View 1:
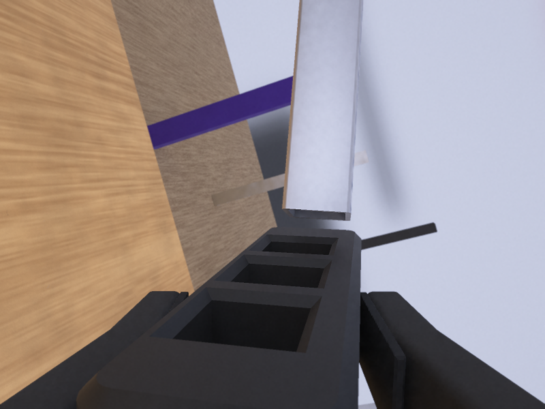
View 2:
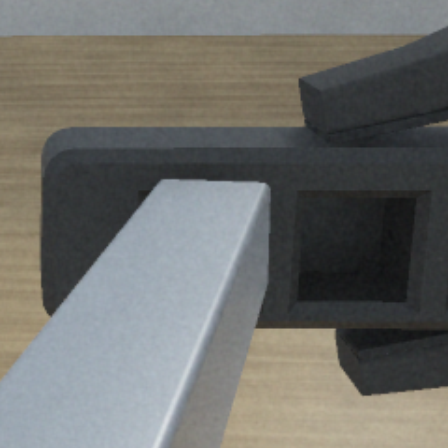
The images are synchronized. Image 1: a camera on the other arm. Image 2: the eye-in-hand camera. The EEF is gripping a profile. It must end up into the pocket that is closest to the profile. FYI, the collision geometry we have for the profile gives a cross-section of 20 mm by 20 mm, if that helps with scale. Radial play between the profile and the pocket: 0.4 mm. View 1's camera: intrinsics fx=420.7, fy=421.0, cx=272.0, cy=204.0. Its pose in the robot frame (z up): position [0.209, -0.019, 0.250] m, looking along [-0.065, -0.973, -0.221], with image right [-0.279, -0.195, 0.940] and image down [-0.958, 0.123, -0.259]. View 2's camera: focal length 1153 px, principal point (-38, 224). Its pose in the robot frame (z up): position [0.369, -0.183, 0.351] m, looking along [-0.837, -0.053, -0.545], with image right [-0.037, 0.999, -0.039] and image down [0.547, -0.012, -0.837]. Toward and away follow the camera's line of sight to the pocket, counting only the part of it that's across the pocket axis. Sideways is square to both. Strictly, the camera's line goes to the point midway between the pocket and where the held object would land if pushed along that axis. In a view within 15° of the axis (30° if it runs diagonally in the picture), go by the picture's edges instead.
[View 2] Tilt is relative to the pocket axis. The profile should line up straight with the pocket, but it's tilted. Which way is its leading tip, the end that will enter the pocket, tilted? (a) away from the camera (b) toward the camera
a
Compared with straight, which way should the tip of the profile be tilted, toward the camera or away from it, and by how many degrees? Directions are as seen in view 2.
Toward the camera, 9.1°
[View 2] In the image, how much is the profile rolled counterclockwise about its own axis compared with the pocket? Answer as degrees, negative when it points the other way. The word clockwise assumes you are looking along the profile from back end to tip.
1.7
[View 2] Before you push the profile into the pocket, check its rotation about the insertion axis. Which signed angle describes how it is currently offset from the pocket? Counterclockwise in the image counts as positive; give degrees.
+1.7°
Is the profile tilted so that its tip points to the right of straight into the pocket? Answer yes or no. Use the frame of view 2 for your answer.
yes
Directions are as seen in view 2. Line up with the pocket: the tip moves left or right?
Left
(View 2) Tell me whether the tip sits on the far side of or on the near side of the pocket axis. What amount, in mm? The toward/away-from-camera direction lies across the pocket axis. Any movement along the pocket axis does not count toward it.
6 mm to the near side
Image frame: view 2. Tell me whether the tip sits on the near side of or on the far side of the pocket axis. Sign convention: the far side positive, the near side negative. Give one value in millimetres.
-6
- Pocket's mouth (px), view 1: (296, 243)
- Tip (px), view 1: (317, 215)
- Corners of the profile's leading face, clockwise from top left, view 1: (281, 208), (351, 212), (350, 221), (290, 217)
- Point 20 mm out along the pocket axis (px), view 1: (297, 180)
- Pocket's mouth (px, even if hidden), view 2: (201, 253)
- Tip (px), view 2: (212, 234)
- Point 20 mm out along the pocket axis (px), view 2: (218, 288)
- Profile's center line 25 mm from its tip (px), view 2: (192, 274)
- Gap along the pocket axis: 9 mm
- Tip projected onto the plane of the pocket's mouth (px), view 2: (204, 220)
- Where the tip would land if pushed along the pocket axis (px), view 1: (317, 244)
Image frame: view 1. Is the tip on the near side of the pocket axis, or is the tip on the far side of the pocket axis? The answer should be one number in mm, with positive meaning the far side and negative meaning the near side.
-1
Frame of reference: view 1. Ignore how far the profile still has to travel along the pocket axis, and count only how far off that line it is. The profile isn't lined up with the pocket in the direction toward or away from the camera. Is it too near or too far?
Too near
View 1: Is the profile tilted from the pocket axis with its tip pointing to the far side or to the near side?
Near side
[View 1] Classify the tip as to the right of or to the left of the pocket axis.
Right
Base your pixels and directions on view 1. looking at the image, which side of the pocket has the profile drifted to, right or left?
right
